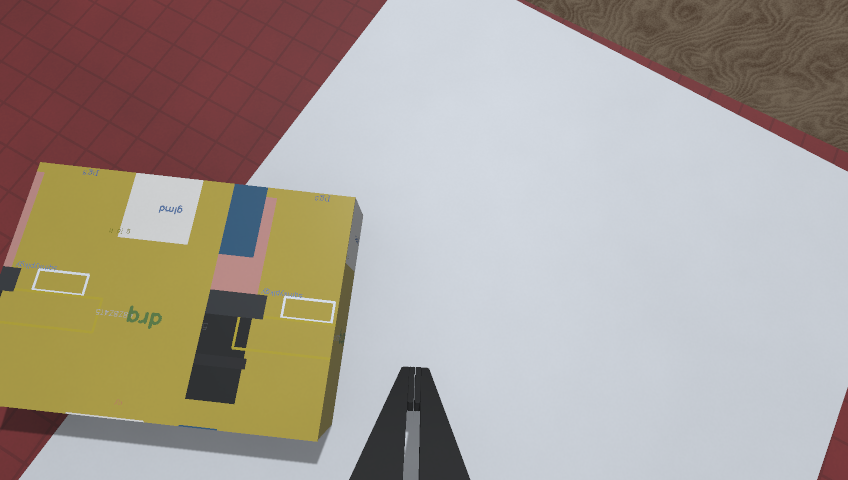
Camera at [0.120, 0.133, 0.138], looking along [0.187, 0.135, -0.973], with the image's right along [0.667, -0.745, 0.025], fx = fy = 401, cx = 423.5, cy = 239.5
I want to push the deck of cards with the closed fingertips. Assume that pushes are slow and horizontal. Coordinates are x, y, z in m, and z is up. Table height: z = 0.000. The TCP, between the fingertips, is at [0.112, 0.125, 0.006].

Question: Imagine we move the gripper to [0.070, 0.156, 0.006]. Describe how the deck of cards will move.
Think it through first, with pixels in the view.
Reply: The push goes from [415, 371] to [247, 408].
In the view, it goes mostly left.
The center of mass is at [187, 295]. Projected to the push's height, it's at [194, 296].
The push's line passes below the center of mass.
Pushing left, below the center of mass, turns it clockwise.
Answer: It slides, and turns clockwise by about 25° (seen from above).
